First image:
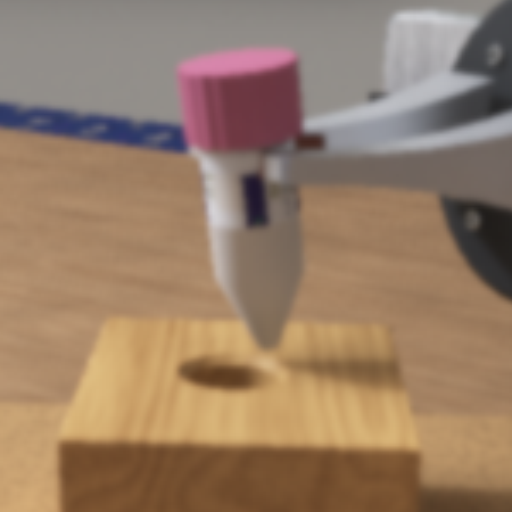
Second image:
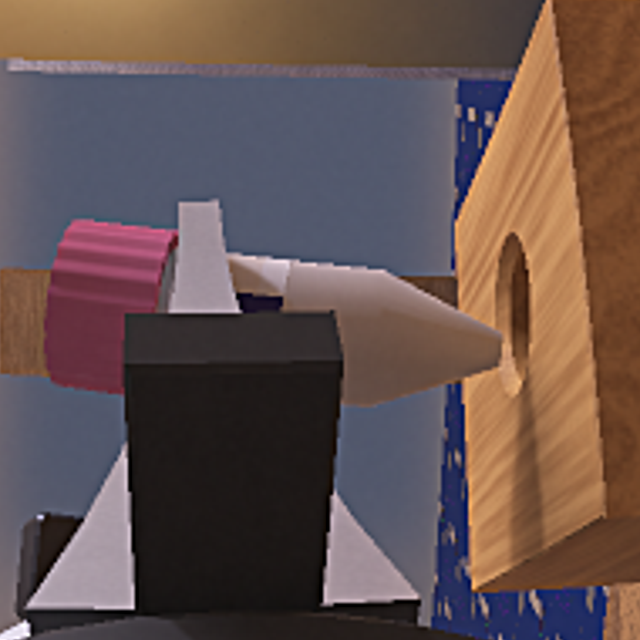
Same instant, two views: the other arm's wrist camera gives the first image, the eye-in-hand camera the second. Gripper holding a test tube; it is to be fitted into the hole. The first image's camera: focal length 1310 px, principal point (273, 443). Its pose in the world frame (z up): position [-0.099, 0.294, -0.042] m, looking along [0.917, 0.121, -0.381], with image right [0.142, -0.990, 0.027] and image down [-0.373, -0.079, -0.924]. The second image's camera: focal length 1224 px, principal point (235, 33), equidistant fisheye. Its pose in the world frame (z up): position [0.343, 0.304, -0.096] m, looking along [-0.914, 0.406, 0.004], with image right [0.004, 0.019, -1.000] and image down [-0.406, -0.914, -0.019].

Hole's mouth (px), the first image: (233, 371)
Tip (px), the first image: (269, 346)
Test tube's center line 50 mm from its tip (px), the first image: (243, 121)
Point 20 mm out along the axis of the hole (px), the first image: (234, 281)
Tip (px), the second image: (500, 350)
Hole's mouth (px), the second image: (511, 314)
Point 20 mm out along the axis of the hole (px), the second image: (377, 315)
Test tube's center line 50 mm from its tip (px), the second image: (148, 313)
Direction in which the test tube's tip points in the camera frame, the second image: [0.99, 0.09, -0.14]
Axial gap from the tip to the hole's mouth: 4 mm
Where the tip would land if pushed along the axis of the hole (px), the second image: (525, 349)
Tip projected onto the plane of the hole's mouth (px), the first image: (268, 361)
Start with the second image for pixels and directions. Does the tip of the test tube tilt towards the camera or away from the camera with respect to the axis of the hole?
Towards
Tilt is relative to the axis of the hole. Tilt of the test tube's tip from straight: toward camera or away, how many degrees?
Toward, 7°
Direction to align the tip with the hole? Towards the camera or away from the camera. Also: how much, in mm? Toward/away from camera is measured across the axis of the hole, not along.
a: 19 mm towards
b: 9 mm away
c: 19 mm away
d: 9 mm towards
b
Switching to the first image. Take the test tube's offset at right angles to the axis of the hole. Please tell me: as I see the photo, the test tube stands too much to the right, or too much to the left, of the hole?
Too much to the right
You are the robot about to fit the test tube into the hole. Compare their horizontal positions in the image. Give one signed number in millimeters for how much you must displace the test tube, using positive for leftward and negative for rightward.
+8 mm
